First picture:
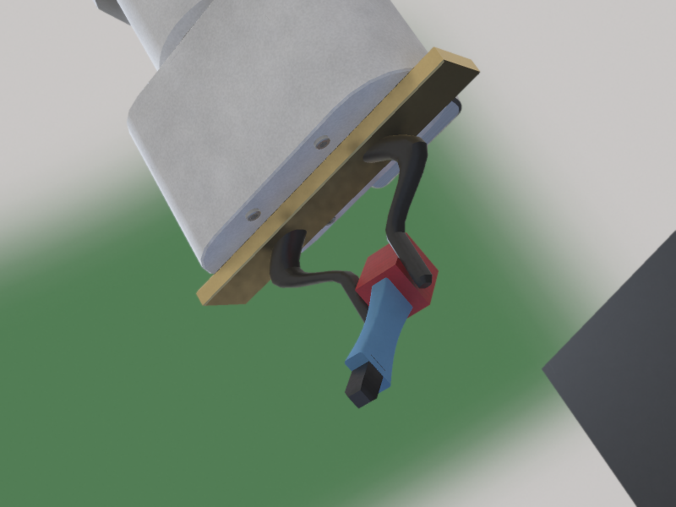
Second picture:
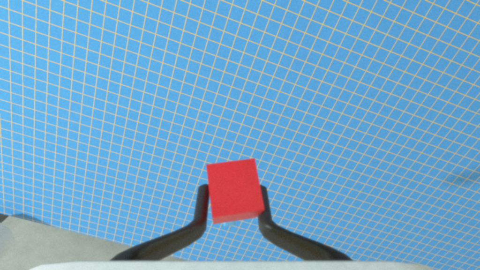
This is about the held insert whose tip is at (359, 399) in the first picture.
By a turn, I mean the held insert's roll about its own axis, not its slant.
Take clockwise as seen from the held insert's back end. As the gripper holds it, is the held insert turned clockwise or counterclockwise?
counterclockwise
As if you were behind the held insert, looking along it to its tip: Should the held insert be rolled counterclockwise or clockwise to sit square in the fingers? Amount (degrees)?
clockwise, 9°
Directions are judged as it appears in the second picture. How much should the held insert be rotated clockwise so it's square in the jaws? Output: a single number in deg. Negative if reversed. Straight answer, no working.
9
